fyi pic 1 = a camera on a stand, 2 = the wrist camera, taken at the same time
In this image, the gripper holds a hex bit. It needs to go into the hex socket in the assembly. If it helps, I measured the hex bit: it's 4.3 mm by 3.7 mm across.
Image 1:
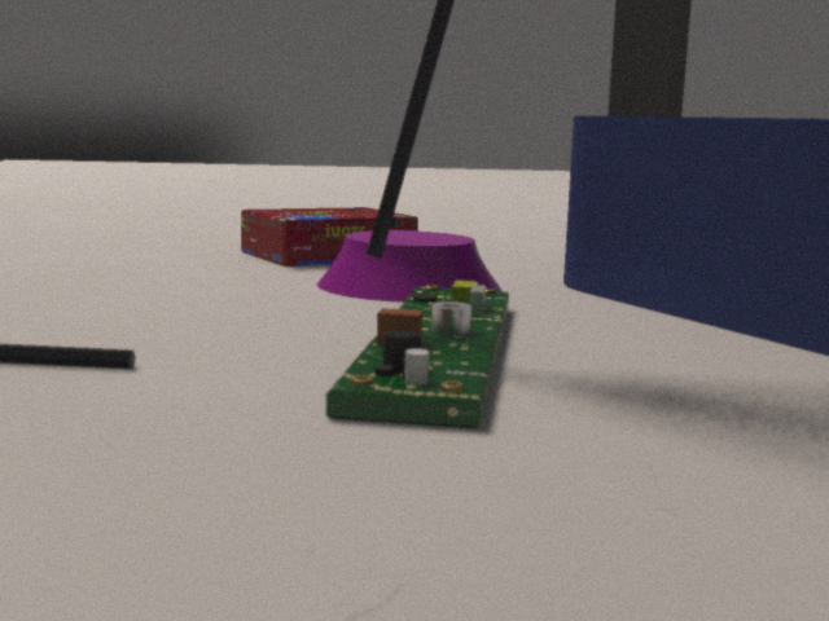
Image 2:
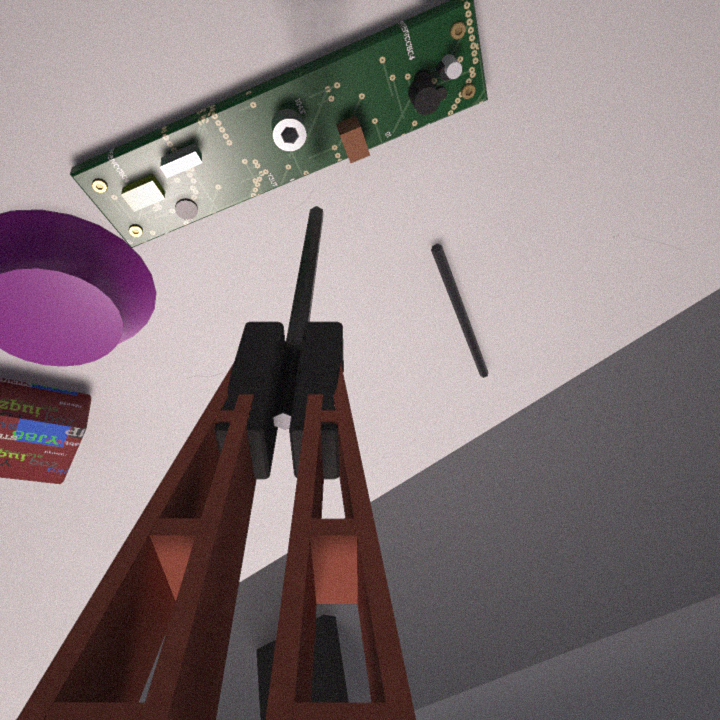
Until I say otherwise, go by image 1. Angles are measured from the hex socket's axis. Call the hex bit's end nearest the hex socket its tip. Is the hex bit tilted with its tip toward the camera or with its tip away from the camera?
It's tilted 5° with its tip toward the camera.
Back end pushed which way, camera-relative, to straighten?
Toward the camera.
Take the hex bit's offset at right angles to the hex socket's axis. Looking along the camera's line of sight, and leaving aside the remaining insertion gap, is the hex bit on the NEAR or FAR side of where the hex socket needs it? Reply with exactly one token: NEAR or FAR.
FAR
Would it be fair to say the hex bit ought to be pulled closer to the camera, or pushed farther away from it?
pulled
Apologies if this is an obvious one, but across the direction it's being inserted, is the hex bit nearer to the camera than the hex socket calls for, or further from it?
further
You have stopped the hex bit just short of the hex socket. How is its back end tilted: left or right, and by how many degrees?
Right, 14°
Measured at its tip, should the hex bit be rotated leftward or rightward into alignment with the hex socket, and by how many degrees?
Rightward, 14°
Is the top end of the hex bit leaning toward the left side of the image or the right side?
Right side
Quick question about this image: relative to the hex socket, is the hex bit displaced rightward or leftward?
It's displaced leftward.
